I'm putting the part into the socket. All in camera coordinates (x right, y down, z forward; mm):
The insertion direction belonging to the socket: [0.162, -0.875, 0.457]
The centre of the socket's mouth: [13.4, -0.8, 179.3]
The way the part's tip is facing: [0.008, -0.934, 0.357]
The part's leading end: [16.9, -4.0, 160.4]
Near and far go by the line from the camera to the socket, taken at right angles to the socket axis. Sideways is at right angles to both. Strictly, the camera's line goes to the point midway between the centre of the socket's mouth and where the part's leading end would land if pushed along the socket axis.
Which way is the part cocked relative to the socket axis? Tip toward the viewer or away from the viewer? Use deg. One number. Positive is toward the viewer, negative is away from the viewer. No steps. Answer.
+7

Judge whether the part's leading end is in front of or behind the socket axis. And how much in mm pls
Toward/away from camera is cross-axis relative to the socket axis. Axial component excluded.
In front, 18.2 mm

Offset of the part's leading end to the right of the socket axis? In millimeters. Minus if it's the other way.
+4.7

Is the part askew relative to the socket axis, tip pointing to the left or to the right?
Left
